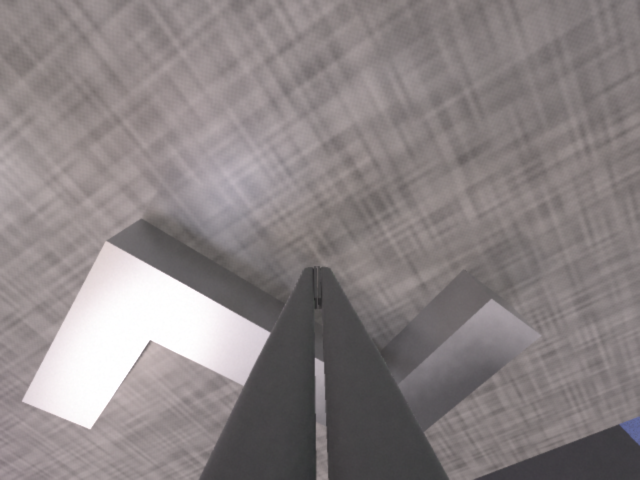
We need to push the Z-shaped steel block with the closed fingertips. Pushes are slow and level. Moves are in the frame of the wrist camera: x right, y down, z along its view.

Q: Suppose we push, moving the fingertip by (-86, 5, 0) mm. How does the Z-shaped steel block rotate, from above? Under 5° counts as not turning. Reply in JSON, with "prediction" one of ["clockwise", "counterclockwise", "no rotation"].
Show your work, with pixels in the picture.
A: The push goes from (317, 271) to (98, 285).
In the picture, it goes mostly left.
The center of mass is at (276, 349). Projected to the push's height, it's at (277, 342).
The push's line passes above the center of mass.
Pushing left, above the center of mass, turns it counterclockwise.
Answer: {"prediction": "counterclockwise"}

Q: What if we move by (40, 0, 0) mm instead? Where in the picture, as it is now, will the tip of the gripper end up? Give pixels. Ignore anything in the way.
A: (417, 271)
